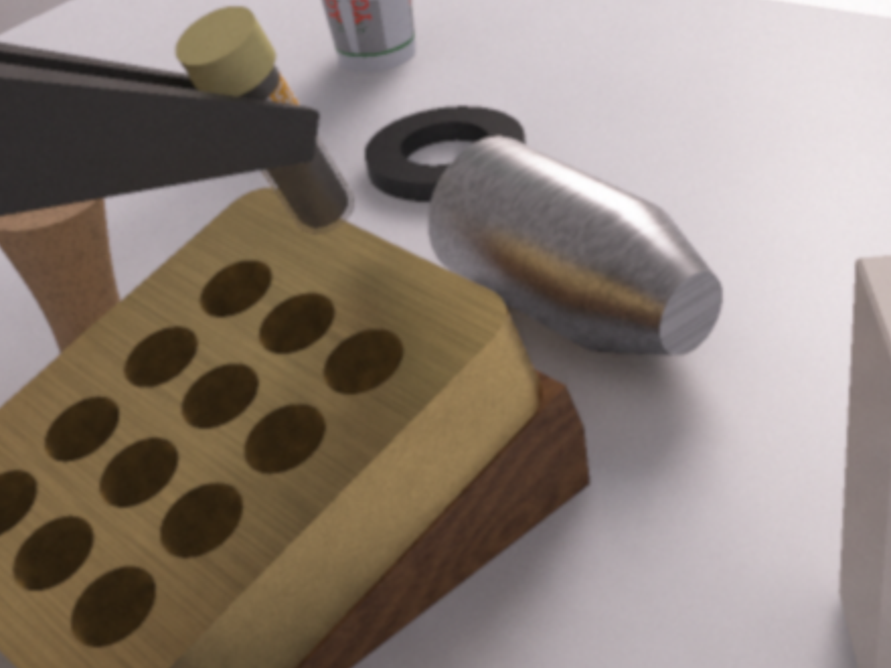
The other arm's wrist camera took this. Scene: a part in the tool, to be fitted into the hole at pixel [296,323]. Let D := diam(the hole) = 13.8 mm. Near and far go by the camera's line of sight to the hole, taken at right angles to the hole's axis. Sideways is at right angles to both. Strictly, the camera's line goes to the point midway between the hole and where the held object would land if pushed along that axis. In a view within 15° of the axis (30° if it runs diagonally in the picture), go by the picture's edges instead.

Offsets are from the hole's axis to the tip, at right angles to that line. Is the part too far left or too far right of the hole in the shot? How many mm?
Right, 13.8 mm
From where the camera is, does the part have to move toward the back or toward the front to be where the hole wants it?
front
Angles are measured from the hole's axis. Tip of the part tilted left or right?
Right
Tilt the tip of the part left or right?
Left
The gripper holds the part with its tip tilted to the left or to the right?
The tip is tilted to the right.
